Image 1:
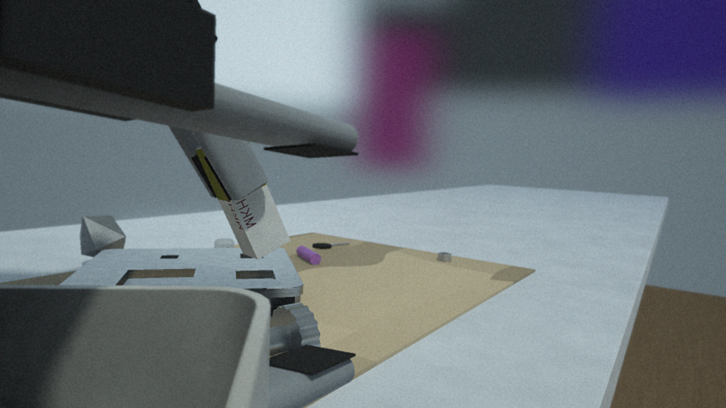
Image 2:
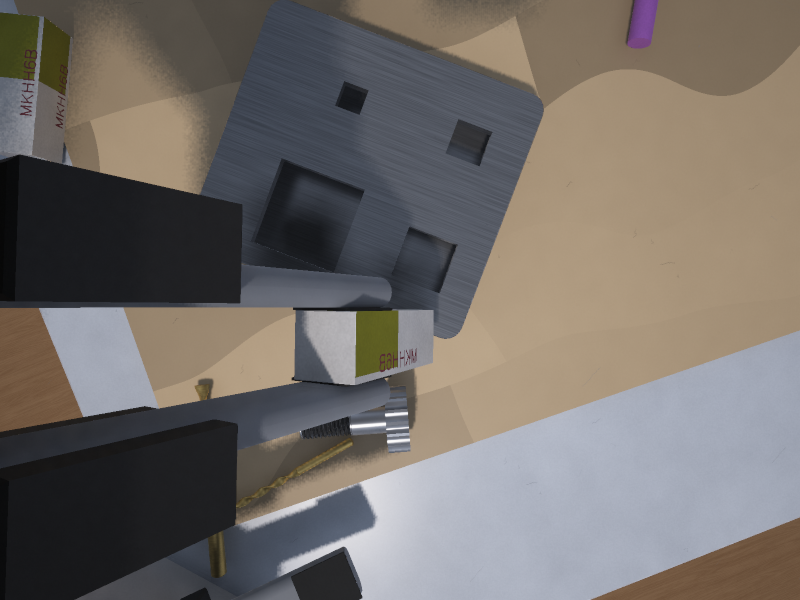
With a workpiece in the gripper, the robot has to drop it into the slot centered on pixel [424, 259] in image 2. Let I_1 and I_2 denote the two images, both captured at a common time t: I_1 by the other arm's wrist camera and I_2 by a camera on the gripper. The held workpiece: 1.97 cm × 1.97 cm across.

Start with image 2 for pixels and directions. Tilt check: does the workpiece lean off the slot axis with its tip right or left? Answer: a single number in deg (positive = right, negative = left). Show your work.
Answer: Tip at [409, 335]
50 mm back along its center line: [341, 344]
If it were straight, that would be at [413, 353]
The difference has a component of 72.5 px left
At about 3.48 px/mm, that's 72.5 / 3.48 = 20.8 mm
Its rear end leans asin(20.8 / 50) = 25° that way, so its tip points right
Answer: 25

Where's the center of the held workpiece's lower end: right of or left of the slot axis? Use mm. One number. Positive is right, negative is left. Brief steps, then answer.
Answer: Tip at [409, 335], slot at [424, 259]
Gap along the axis ≈ 22.2 mm
Pushed straight in, it lands at [408, 329]
Its miss has a component of 16.5 px left
Scale that way ≈ 2.36 px/mm
Offset = 16.5 / 2.36 = 7.0 mm
Answer: -7.0

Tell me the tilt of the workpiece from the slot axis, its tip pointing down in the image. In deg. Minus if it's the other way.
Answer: 3

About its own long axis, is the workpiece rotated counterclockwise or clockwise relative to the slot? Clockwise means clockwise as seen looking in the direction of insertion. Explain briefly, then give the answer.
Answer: Across its tip, its midline runs from [409, 361] to [409, 309]
Matched to the slot, that would run from [400, 359] to [418, 311]
So it's rolled about 20° counterclockwise
Answer: counterclockwise

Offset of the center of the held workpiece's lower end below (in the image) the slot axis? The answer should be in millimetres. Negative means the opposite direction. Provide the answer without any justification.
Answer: 29.6

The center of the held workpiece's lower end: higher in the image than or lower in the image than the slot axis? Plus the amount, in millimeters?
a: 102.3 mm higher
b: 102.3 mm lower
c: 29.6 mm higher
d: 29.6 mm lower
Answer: d

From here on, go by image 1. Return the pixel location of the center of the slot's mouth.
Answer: [255, 274]

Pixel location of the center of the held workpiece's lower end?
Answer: [266, 247]

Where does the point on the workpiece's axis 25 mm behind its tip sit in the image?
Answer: [247, 204]

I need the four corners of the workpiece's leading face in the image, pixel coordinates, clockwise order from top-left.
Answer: [243, 253], [274, 236], [290, 240], [257, 259]

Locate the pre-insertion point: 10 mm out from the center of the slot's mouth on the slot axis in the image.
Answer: [255, 258]

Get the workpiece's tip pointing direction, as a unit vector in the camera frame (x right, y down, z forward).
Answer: [0.33, 0.90, 0.30]

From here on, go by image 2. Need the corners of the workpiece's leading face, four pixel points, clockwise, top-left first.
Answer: [386, 309], [433, 309], [433, 362], [385, 359]

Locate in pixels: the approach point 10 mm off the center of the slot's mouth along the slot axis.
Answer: [425, 258]

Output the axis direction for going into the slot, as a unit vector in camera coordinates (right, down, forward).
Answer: [0.00, -0.02, 1.00]

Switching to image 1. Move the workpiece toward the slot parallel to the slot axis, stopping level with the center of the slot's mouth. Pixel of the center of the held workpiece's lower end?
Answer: [265, 288]
